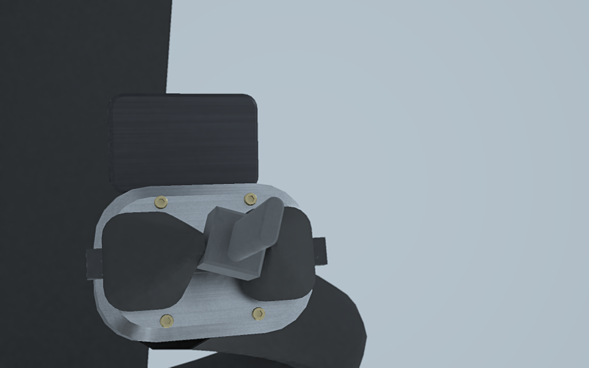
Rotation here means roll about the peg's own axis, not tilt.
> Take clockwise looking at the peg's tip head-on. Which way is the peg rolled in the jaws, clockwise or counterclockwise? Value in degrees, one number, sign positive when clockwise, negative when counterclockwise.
17

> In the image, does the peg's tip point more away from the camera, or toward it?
Toward

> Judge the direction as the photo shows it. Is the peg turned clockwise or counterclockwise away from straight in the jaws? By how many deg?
Clockwise, 17 degrees

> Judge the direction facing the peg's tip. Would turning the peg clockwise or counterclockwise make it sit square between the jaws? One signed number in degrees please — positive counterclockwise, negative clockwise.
17

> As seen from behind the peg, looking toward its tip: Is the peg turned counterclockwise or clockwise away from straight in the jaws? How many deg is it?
Counterclockwise, 17 degrees
